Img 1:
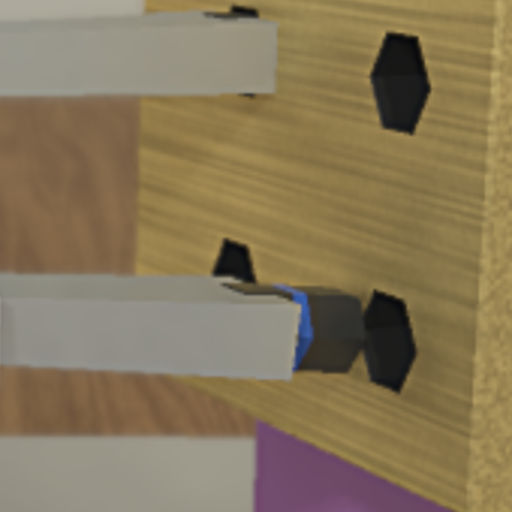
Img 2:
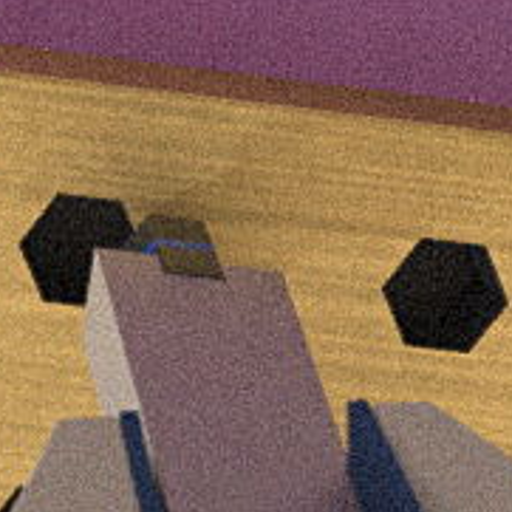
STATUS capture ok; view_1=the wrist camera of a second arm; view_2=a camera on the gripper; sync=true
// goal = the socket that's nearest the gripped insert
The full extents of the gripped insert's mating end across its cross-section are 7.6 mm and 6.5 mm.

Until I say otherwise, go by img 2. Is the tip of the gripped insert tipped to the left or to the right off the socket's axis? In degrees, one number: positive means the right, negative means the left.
0.5
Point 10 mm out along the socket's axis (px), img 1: x=281, y=351
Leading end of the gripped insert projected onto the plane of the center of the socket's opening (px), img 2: x=166, y=258
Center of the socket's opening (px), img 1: x=386, y=341
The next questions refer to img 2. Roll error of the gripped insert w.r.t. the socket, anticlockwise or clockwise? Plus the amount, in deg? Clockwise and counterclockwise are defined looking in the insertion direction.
Clockwise, 0.4°
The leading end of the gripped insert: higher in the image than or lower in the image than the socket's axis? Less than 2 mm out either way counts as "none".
none
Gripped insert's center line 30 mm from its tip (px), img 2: x=229, y=459
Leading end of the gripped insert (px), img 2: x=167, y=260
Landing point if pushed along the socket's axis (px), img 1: x=348, y=329
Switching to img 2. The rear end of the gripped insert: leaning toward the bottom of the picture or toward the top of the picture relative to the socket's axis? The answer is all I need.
Down
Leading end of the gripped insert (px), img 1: x=343, y=330
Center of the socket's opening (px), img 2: x=82, y=251
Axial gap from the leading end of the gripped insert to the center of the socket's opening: 0.0005 m
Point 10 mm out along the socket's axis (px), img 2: x=93, y=289
